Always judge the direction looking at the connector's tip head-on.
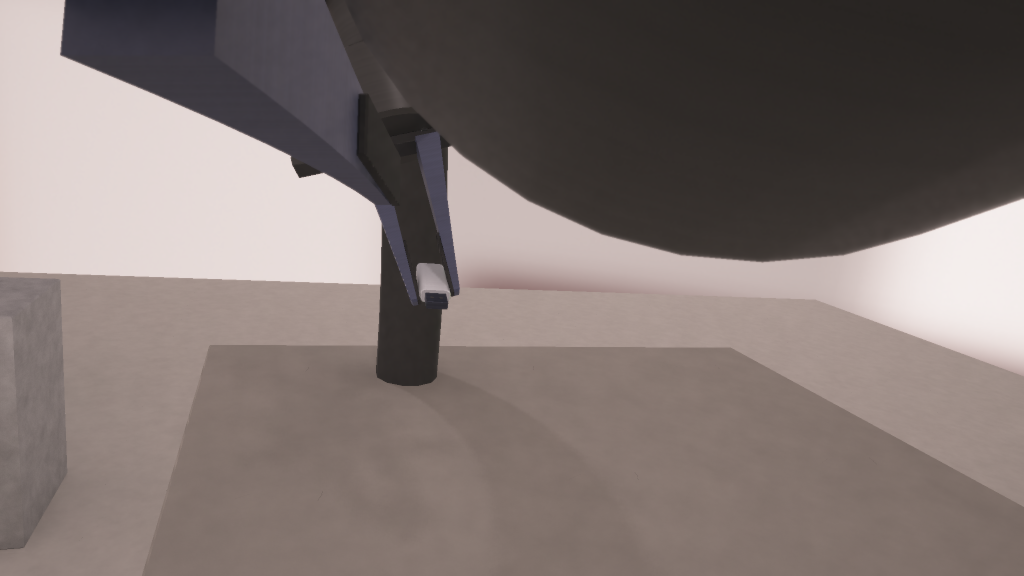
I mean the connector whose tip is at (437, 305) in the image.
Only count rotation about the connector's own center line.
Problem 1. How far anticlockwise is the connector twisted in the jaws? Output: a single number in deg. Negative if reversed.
-17
